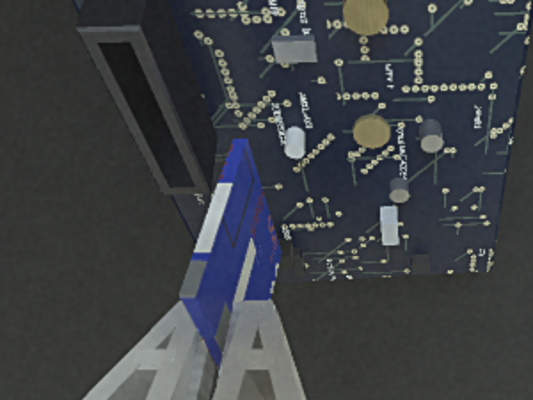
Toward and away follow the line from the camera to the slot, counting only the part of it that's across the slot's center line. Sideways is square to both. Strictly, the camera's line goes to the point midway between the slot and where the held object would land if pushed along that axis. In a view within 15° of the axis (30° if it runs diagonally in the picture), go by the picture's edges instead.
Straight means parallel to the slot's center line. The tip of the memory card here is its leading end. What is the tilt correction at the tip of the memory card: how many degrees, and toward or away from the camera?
4.6° toward the camera
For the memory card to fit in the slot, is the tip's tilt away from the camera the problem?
Yes
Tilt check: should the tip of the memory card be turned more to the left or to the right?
left
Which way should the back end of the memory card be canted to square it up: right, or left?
It should be canted right.
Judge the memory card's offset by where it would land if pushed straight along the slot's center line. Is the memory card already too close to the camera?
No
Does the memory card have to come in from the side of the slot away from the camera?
Yes
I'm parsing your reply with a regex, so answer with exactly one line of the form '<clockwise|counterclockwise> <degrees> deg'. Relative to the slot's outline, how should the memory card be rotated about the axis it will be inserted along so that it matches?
clockwise 1.6 deg
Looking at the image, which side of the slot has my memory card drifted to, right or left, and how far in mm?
Right, 16.9 mm
